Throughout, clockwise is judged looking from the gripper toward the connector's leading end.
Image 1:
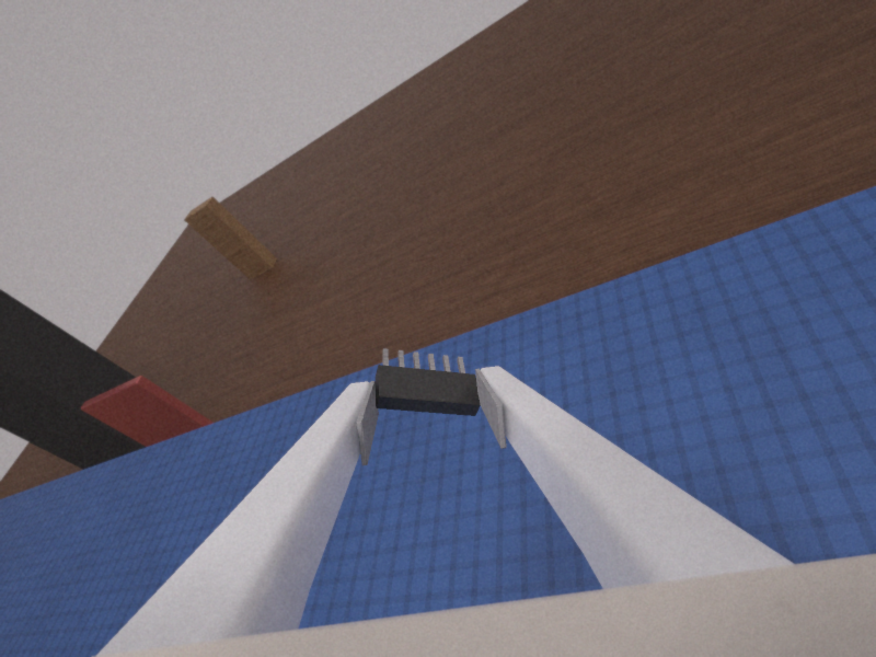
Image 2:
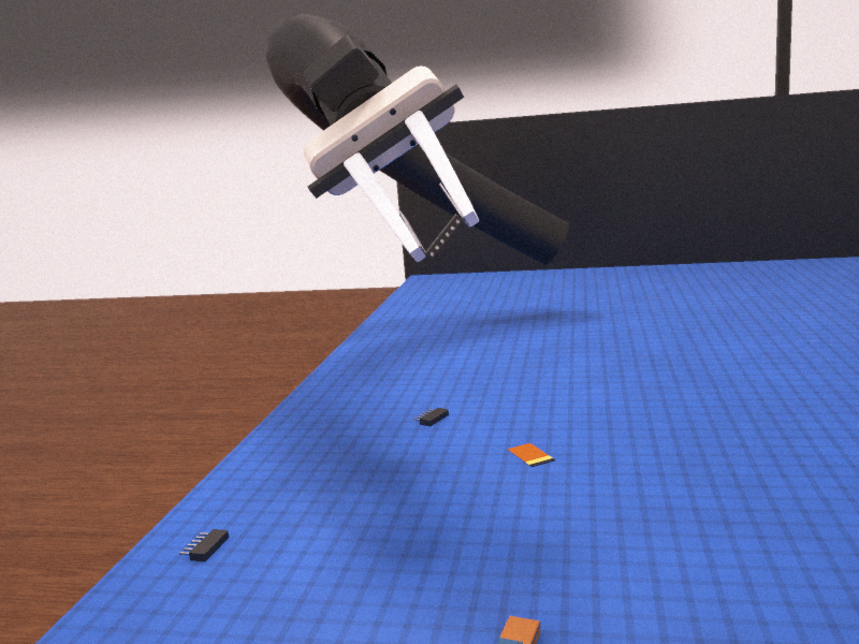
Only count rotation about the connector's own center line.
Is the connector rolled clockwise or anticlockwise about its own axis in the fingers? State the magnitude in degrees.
18 degrees clockwise
